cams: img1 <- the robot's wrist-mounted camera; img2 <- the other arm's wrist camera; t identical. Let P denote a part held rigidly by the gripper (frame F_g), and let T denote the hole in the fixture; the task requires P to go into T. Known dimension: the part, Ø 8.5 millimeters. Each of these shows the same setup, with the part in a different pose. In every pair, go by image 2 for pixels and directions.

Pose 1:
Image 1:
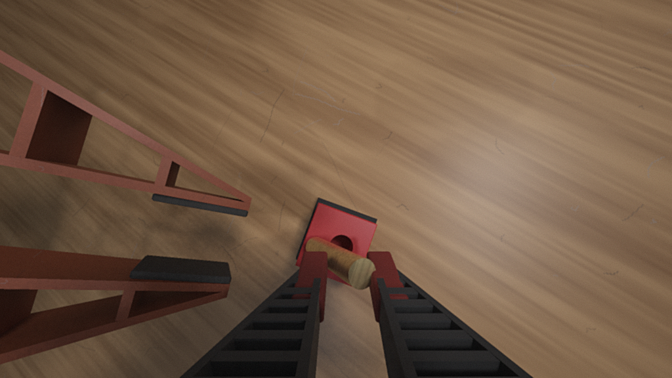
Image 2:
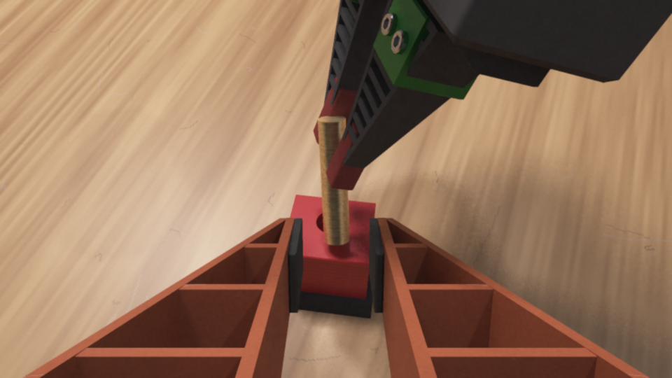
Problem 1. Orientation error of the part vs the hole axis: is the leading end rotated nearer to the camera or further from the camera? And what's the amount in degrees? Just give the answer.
23° nearer
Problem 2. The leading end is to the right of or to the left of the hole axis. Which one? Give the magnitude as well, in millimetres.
2.1 mm right
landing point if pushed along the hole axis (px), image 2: x=336, y=246

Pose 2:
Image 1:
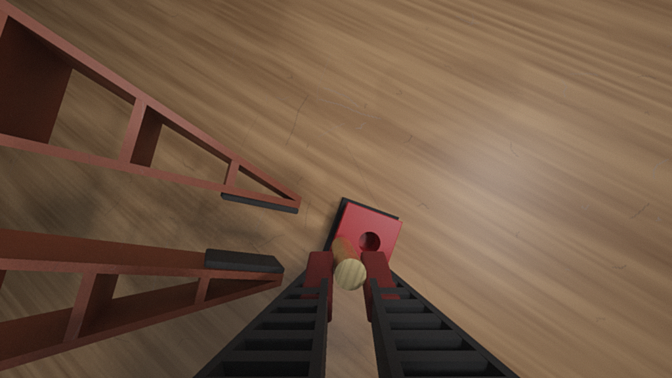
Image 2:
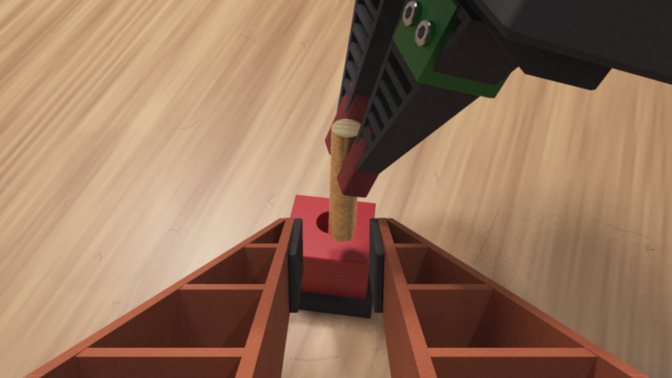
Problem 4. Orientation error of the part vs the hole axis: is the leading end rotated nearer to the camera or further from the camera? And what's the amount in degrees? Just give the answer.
3° nearer
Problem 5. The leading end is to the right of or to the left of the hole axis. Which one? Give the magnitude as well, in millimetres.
3.6 mm right
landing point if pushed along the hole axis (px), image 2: x=340, y=251

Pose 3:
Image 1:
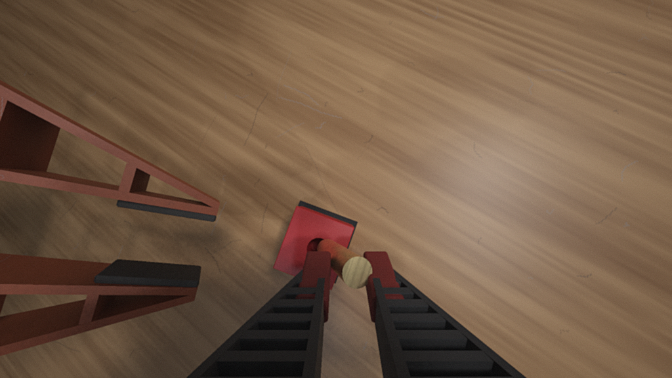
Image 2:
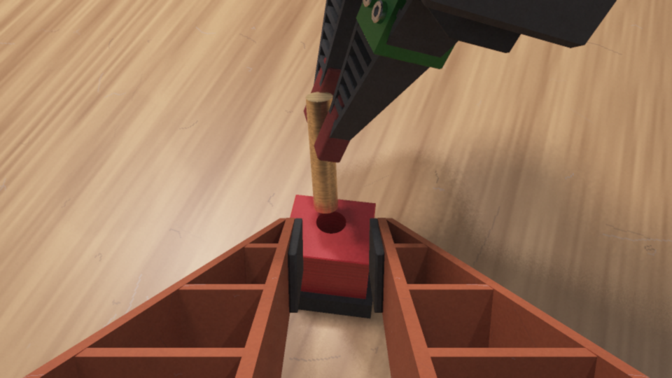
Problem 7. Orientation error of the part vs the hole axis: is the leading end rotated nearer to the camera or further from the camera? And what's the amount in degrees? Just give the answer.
14° nearer
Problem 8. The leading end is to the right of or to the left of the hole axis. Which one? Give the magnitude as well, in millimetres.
1.9 mm left
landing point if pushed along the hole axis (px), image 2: x=326, y=214

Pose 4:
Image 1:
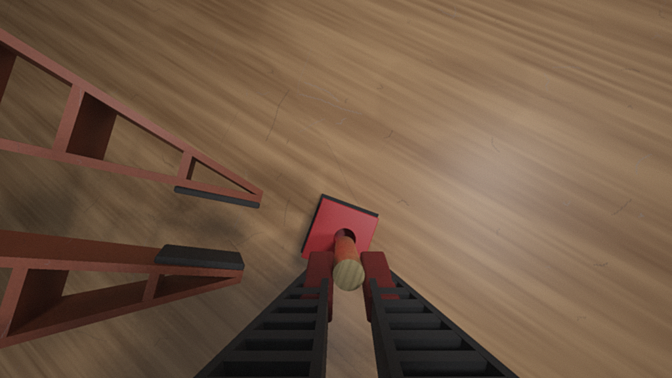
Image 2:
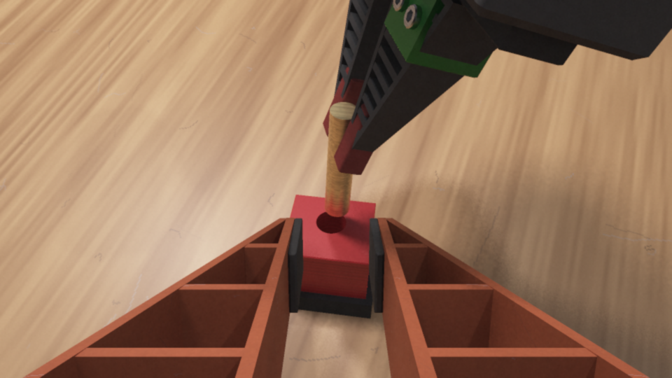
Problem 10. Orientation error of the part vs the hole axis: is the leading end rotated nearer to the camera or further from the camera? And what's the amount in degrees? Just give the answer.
0°
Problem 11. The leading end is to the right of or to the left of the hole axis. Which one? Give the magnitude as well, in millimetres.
1.9 mm right
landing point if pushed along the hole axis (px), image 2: x=336, y=221
